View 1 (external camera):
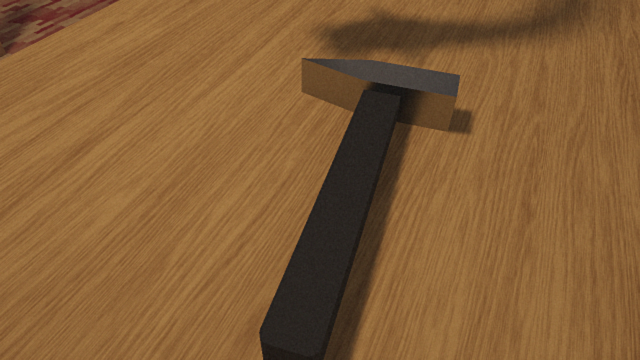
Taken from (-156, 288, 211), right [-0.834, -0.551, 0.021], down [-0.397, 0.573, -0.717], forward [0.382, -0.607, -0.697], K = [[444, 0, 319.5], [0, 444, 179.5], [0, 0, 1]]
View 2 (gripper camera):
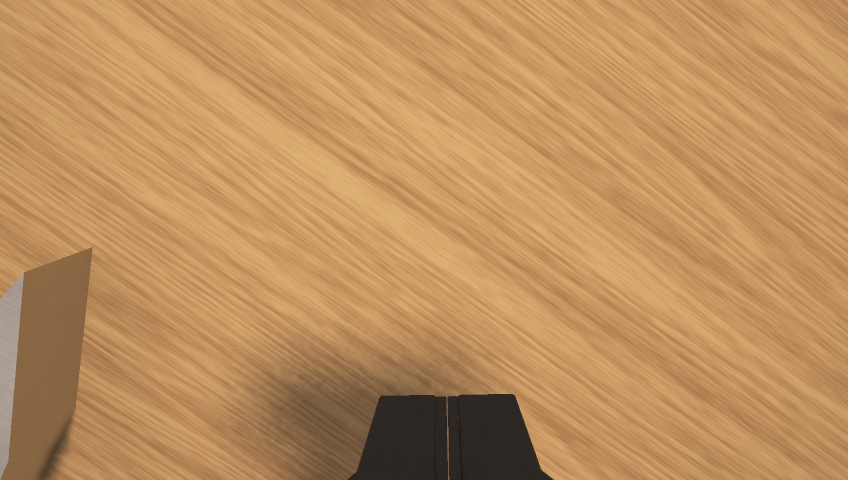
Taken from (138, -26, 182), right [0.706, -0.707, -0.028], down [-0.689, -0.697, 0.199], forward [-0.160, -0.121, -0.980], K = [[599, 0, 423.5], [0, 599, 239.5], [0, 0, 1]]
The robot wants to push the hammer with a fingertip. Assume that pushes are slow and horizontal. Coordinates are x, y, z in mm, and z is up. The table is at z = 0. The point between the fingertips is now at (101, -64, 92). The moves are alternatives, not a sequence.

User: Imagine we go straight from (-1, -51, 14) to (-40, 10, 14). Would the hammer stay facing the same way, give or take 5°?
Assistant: Yes.

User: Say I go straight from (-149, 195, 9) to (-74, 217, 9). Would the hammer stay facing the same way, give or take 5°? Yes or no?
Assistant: No

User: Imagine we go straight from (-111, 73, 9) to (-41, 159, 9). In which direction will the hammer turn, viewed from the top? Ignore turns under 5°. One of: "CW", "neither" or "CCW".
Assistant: CW

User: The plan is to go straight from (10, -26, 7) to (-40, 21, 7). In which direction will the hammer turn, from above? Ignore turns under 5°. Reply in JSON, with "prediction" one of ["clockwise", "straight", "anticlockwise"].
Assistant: {"prediction": "anticlockwise"}

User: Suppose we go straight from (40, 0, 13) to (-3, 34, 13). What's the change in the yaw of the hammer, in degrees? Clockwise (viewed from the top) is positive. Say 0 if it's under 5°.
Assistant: -35

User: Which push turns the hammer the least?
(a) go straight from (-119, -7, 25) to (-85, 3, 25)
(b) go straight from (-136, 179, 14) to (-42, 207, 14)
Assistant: (a)
